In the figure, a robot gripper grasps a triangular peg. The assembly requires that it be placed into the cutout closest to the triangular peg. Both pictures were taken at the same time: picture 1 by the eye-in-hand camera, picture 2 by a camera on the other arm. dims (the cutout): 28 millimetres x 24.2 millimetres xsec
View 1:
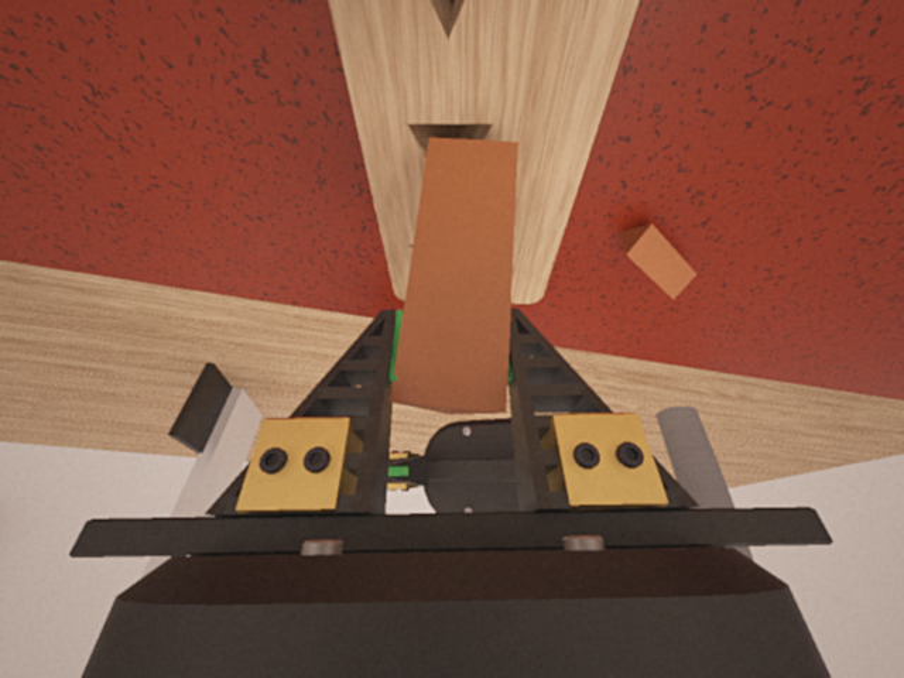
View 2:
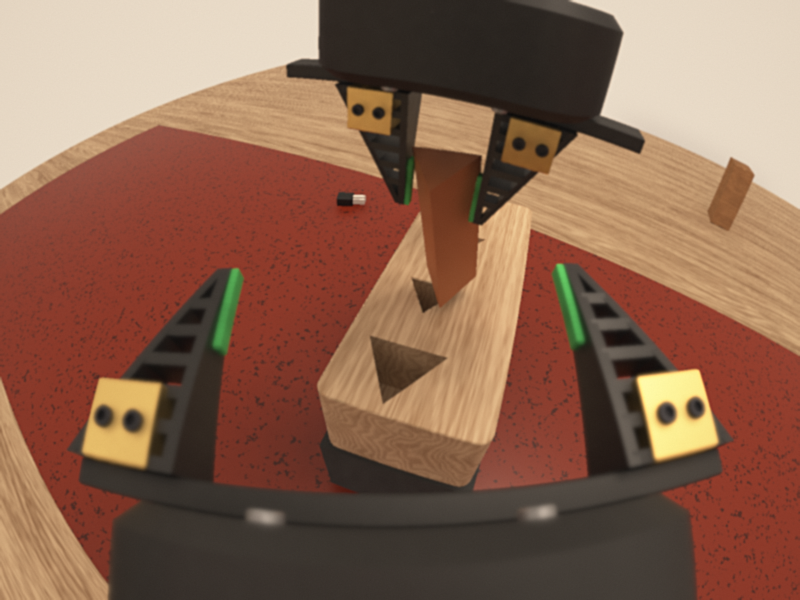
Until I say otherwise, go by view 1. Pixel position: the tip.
(472, 160)
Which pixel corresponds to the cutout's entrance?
(449, 151)
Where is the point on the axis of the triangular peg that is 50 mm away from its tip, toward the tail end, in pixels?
(459, 300)
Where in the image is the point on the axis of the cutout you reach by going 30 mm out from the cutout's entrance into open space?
(445, 201)
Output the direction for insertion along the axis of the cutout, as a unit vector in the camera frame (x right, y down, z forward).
[0.03, -0.82, 0.57]
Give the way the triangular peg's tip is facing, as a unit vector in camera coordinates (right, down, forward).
[0.09, -0.95, 0.29]
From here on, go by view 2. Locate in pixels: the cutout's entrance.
(431, 292)
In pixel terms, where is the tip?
(447, 283)
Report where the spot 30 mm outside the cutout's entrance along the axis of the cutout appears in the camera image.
(436, 247)
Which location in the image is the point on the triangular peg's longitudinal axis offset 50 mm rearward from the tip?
(444, 218)
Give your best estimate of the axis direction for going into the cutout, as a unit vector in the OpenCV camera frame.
[-0.04, 0.72, 0.69]
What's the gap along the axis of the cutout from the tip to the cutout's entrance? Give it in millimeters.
8 mm
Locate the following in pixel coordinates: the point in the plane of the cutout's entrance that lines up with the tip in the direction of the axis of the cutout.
(445, 295)
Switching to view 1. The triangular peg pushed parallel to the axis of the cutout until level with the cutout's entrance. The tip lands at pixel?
(472, 148)
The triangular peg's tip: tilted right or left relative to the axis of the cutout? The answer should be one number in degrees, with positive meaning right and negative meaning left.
+3
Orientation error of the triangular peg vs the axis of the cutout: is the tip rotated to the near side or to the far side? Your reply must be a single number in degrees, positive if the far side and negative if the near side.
-18
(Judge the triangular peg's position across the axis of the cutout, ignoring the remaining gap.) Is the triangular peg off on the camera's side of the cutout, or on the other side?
the camera's side
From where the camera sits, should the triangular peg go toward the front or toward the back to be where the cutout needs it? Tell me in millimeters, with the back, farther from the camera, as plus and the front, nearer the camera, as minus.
+1 mm
